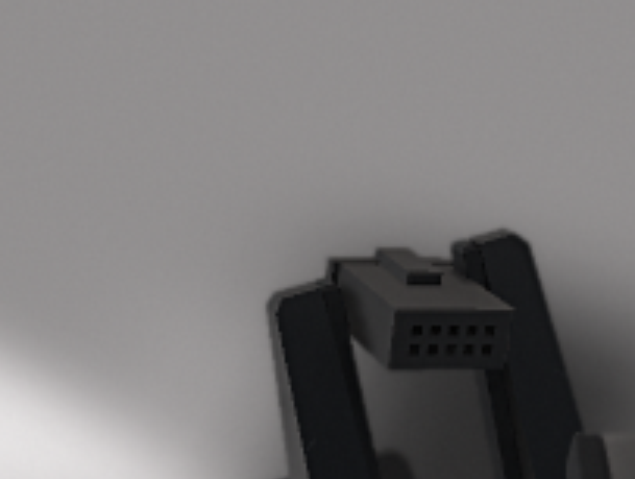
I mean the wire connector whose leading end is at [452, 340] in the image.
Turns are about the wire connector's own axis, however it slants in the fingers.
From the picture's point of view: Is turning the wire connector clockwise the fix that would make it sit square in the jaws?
no

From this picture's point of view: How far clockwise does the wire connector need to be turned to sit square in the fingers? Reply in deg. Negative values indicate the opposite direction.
-17

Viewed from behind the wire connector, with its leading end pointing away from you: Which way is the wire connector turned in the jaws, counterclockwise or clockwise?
counterclockwise
